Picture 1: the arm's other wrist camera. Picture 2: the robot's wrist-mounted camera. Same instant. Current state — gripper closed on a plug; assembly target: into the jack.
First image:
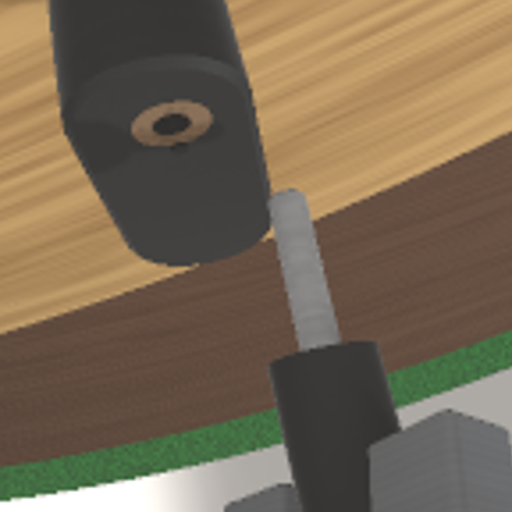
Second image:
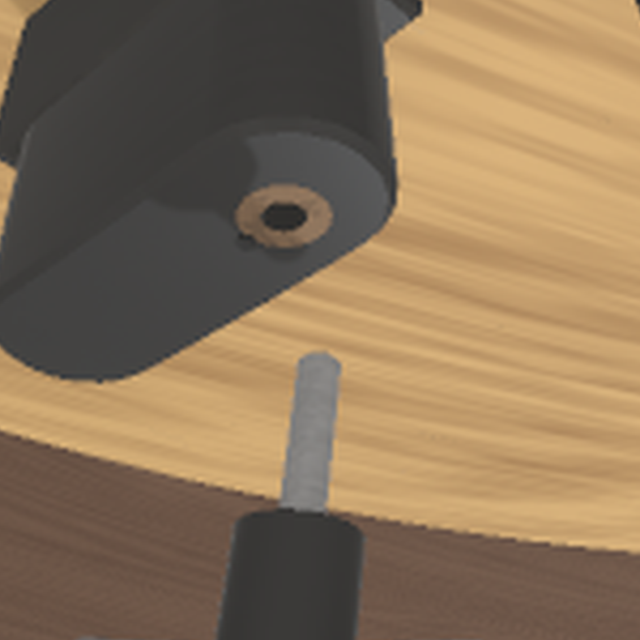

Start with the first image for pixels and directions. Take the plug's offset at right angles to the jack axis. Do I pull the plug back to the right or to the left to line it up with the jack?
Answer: left
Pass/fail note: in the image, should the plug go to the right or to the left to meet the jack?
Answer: To the left
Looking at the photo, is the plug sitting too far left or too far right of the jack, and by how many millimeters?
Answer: Too far right, 9.6 mm
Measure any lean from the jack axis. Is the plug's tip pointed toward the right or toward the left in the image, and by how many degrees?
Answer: Toward the right, 4.5°
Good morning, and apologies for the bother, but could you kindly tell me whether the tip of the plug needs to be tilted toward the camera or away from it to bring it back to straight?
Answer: Away
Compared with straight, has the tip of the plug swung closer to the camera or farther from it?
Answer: closer
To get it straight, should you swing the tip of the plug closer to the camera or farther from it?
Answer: farther
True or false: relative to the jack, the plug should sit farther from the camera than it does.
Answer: False
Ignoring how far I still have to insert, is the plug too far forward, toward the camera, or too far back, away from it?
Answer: It's too far back.
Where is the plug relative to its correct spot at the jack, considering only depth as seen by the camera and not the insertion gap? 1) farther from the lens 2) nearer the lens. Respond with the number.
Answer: 1
